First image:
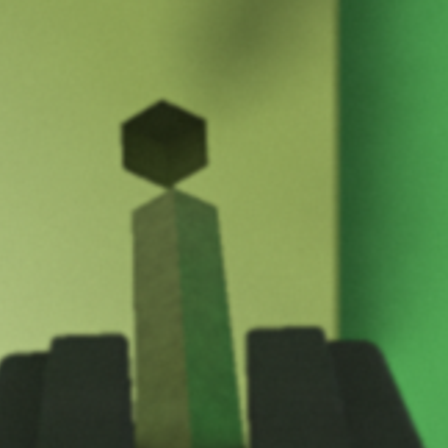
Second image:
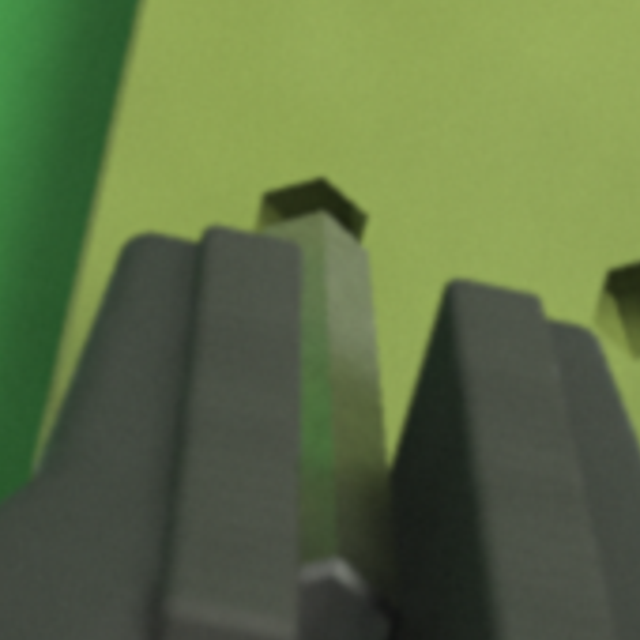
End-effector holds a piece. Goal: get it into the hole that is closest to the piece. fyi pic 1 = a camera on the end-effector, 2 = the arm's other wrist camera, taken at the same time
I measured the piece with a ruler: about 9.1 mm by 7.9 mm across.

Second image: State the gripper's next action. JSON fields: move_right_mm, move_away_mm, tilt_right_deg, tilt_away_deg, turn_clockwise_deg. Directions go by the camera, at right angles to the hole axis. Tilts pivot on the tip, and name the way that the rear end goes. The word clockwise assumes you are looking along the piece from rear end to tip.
{"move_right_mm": 0.0, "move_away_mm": 3.0, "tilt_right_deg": 0, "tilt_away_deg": 4, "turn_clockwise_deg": 0}
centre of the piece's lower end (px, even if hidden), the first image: (175,226)
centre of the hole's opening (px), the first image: (164,144)
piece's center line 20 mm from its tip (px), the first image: (184,356)
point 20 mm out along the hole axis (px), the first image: (167,239)
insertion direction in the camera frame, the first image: [0.04, -0.41, 0.91]
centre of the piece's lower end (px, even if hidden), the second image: (308,265)
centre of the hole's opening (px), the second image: (308,231)
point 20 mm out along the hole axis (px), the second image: (308,355)
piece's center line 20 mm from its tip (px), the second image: (310,385)
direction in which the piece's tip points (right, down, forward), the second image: [0.00, -0.26, 0.97]
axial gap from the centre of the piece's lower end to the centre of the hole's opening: 0.012 m
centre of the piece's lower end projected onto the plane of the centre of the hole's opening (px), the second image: (308,197)
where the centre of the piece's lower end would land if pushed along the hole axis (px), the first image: (172,171)
